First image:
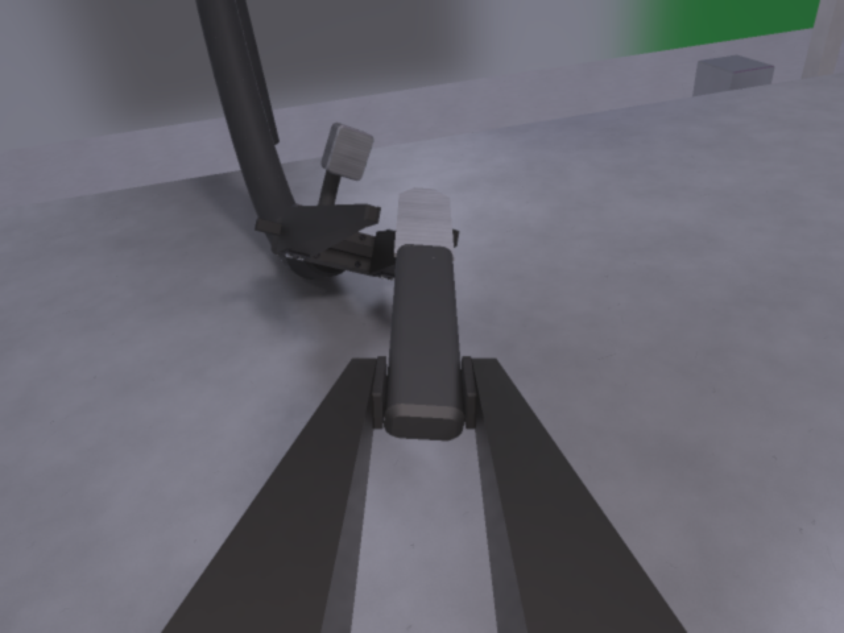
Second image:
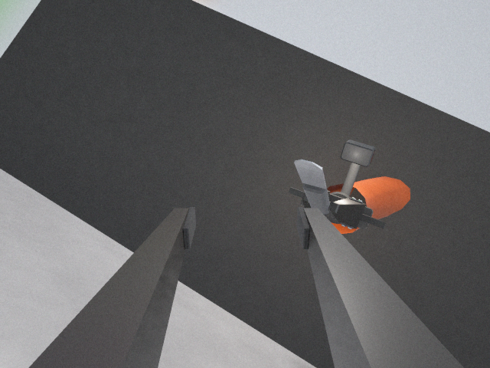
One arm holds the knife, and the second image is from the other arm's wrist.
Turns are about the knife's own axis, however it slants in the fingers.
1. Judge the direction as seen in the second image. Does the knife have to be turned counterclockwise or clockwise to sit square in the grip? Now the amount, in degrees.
Clockwise, 5°

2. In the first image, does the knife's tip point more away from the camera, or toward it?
Away
